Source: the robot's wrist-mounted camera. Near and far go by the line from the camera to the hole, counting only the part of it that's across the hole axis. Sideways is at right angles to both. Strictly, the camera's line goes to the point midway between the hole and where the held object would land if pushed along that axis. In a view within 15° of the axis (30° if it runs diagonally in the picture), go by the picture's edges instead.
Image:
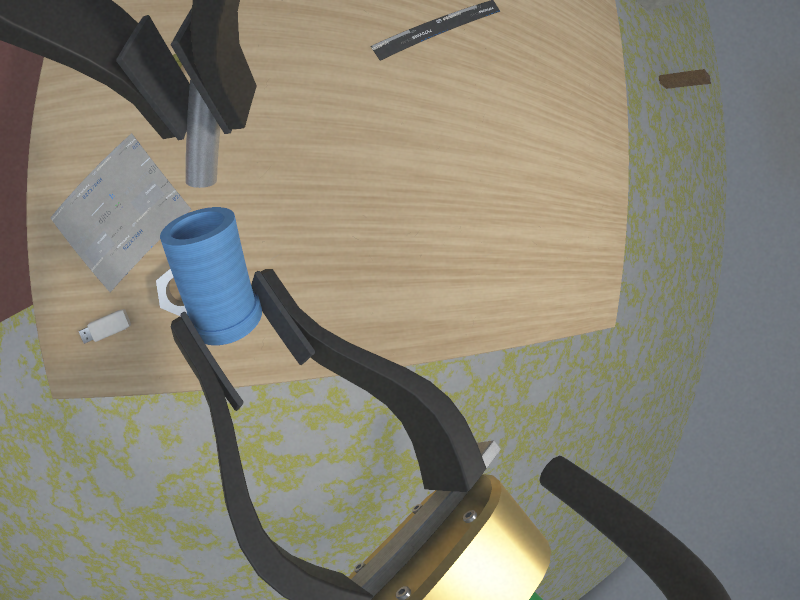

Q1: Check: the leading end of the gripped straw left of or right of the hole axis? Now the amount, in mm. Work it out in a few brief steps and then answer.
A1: Leading end at [201, 180], hole at [196, 224]
Gap along the axis ≈ 11.0 mm
Pushed straight in, it lands at [208, 213]
Its miss has a component of 14.1 px right
Scale that way ≈ 3.24 px/mm
Offset = 14.1 / 3.24 = 4.4 mm
Answer: 4.4 mm right

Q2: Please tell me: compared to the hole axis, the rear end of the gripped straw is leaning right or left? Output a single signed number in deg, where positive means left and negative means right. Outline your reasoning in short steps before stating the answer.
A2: Leading end at [201, 180]
20 mm back along its center line: [204, 115]
If it were straight, that would be at [189, 115]
The difference has a component of 14.8 px right
At about 3.56 px/mm, that's 14.8 / 3.56 = 4.2 mm
Its rear end leans asin(4.2 / 20) = 12° that way, so its leading end points left
Answer: -12

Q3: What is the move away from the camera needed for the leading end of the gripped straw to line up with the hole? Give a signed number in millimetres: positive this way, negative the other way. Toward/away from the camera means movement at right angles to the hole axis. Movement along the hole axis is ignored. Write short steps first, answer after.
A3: Leading end at [201, 180], hole at [196, 224]
Gap along the axis ≈ 11.0 mm
Pushed straight in, it lands at [208, 213]
Its miss has a component of 6.9 px away from the camera
Scale that way ≈ 1.24 px/mm
Offset = 6.9 / 1.24 = 5.6 mm
Answer: -5.6

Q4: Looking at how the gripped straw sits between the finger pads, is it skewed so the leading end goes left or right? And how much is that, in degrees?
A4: 14 deg left

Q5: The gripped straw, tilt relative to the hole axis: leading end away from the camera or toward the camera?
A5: away

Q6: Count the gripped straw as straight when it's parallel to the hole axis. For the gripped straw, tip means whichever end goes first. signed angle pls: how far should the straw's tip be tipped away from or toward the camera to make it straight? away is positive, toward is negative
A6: -9°

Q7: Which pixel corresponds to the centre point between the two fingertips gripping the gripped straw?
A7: [210, 115]

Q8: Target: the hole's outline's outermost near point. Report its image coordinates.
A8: [199, 236]

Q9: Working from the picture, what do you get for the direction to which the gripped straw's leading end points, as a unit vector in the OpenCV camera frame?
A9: [-0.27, 0.74, 0.61]

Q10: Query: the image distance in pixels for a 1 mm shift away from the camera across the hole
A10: 1.3

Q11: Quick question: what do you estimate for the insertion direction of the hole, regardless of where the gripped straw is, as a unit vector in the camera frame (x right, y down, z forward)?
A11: [-0.02, 0.78, 0.62]
